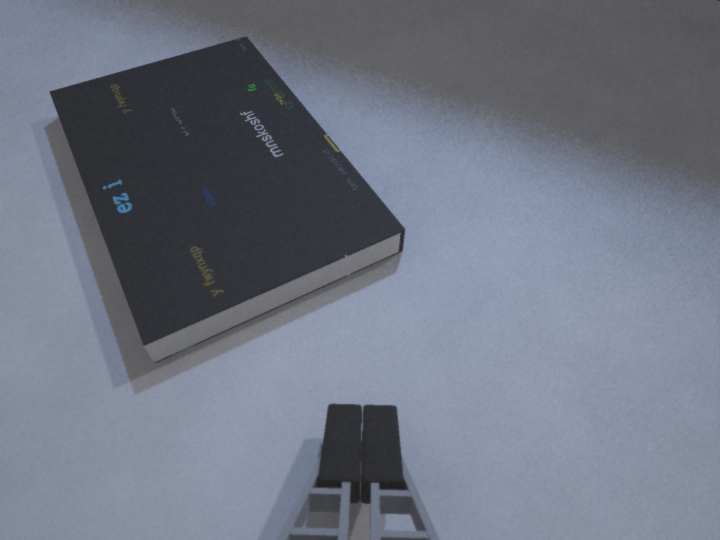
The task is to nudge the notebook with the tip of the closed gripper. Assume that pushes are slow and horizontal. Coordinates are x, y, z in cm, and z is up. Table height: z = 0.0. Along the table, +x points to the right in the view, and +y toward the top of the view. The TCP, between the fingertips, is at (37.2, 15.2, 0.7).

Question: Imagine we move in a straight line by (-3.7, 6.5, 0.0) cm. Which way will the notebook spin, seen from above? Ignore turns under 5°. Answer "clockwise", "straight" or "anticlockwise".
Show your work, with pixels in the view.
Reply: The push goes from (362, 414) to (261, 242).
In the view, it goes mostly up.
The center of mass is at (210, 164).
The push's line passes through the center of mass.
Pushing up, through the center of mass, slides it with almost no turn.
Answer: straight
